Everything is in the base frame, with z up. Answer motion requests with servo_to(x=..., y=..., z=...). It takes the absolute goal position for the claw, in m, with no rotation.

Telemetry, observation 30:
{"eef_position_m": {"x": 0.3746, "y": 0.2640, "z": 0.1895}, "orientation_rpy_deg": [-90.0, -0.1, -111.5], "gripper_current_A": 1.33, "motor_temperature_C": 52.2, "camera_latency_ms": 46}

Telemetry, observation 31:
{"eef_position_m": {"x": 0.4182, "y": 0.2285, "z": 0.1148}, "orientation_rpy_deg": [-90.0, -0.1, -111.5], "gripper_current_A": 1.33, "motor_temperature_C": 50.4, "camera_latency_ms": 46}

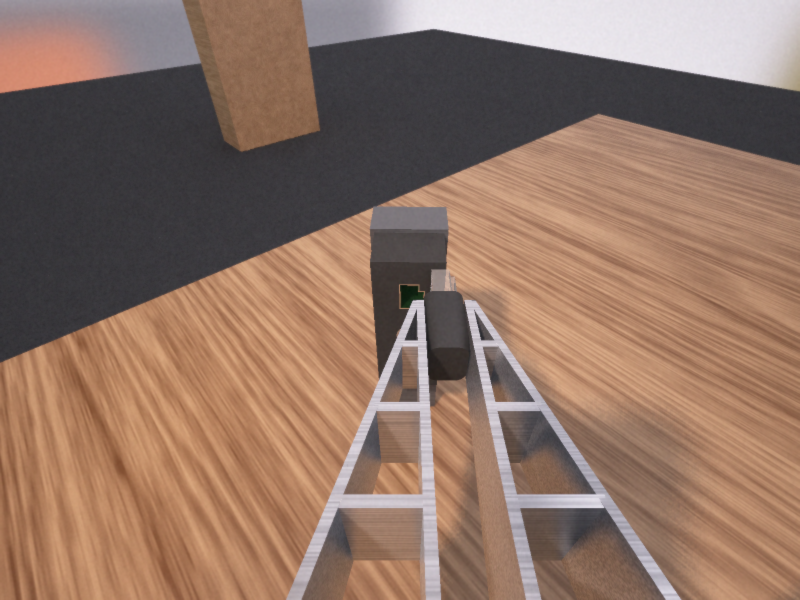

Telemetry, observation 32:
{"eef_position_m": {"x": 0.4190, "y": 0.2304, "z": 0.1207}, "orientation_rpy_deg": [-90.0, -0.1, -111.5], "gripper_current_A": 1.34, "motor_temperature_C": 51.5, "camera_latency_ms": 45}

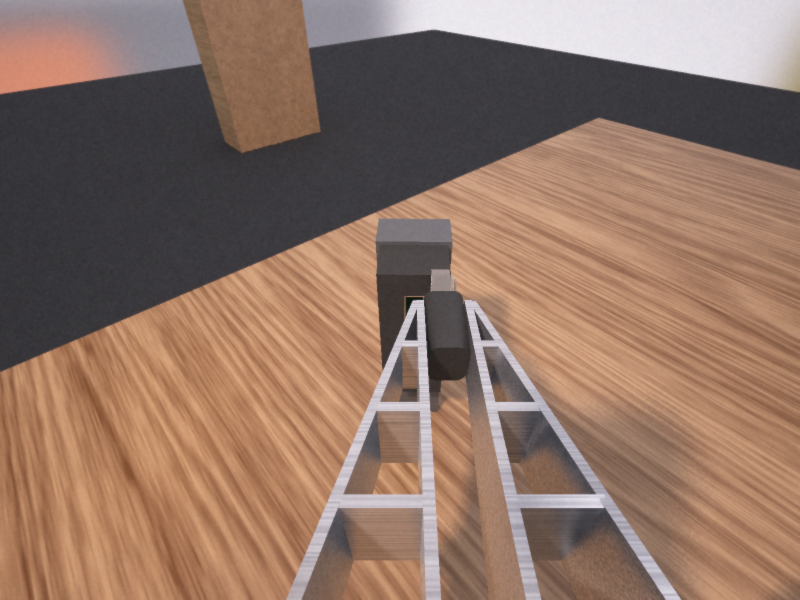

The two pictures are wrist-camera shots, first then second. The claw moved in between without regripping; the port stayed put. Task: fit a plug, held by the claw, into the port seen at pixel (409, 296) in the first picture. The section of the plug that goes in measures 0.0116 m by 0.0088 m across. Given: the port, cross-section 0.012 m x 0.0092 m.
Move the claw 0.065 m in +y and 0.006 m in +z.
servo_to(x=0.4190, y=0.2954, z=0.1267)

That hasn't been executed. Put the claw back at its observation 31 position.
servo_to(x=0.4182, y=0.2285, z=0.1148)
